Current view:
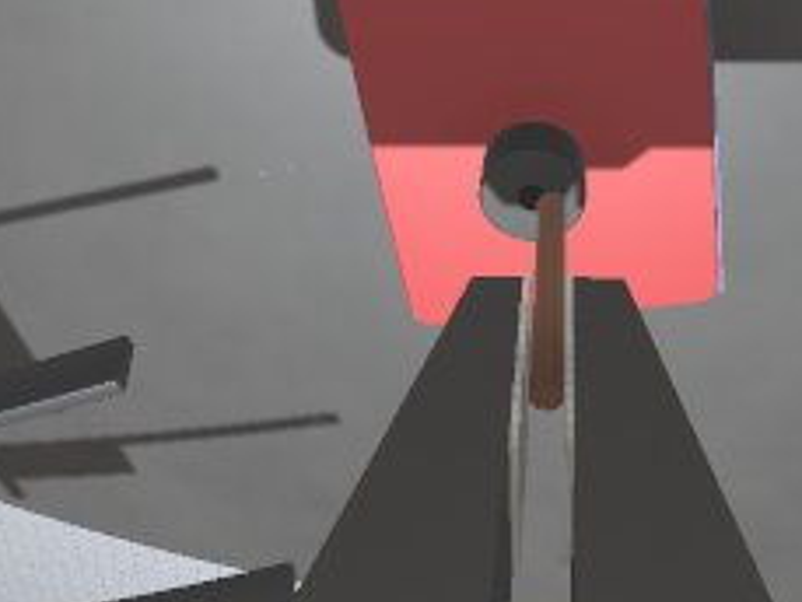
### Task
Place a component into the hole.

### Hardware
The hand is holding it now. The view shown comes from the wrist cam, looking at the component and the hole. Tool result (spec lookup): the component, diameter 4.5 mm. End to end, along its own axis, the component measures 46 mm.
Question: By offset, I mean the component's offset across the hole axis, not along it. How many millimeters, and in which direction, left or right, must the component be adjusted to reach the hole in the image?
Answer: 3.3 mm, left

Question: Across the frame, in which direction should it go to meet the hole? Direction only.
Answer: left
